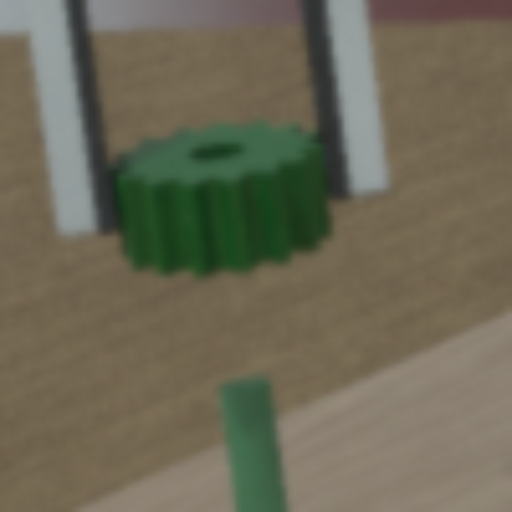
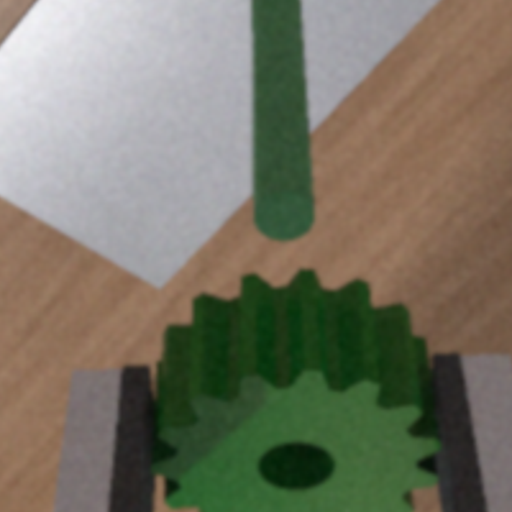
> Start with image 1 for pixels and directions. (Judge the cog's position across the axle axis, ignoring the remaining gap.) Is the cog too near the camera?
Yes

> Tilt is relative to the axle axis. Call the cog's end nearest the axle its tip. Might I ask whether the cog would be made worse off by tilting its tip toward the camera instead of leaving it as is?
No

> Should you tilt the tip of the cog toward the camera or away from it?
toward
